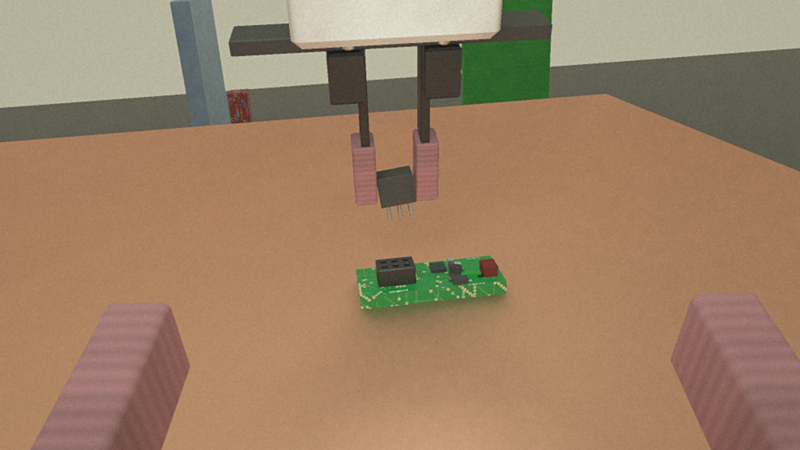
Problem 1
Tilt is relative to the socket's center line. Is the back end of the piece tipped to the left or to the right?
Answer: left
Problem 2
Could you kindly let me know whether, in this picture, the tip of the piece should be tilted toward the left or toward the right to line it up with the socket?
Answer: The tip should be tilted toward the left.
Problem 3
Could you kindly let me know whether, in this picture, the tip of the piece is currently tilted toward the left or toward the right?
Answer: The tip is tilted toward the right.
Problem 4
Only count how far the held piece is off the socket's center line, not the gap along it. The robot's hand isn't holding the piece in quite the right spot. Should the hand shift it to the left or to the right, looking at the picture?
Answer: It should shift it to the left.
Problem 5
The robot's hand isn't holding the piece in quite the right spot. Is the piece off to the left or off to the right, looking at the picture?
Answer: It's off to the right.
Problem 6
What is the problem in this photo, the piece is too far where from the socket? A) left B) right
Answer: B
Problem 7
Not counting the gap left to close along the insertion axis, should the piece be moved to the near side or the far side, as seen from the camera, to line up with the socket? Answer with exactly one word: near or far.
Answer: near
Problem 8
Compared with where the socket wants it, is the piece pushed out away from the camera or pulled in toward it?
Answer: Pushed out
